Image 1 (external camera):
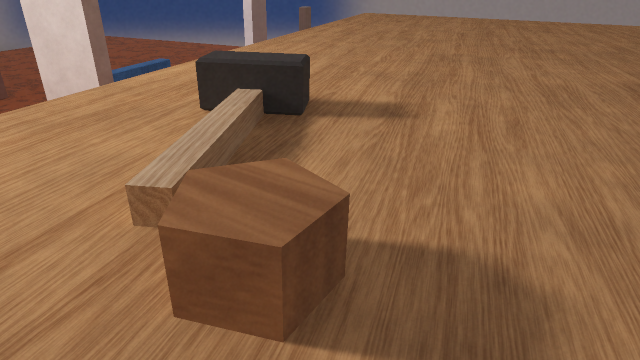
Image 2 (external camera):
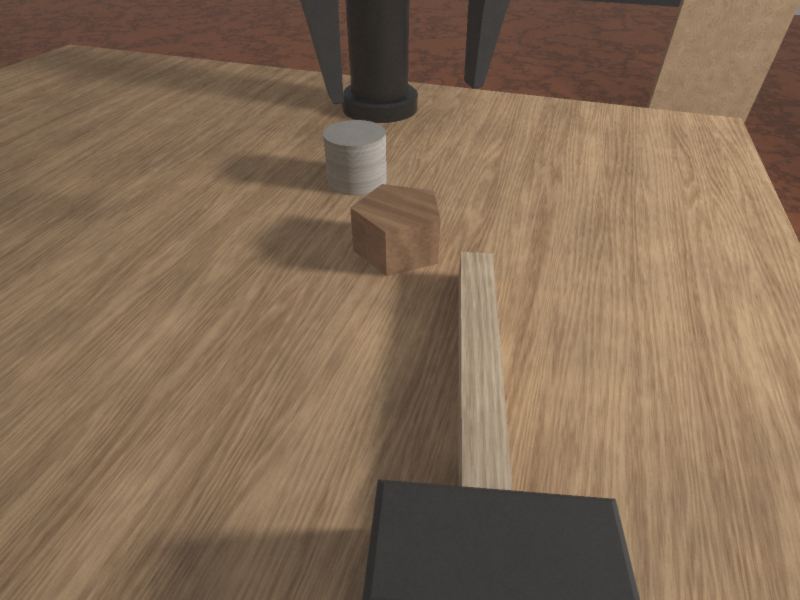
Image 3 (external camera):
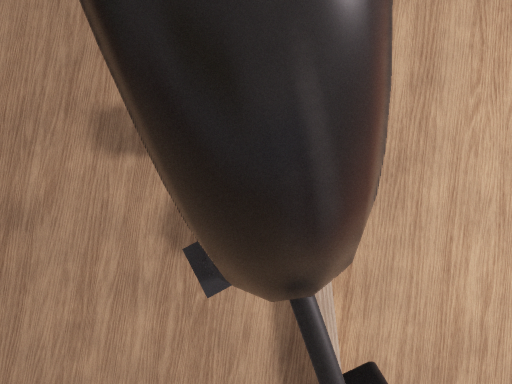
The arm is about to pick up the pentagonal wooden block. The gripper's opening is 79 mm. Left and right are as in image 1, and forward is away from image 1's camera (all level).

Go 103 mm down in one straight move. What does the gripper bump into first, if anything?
Nothing
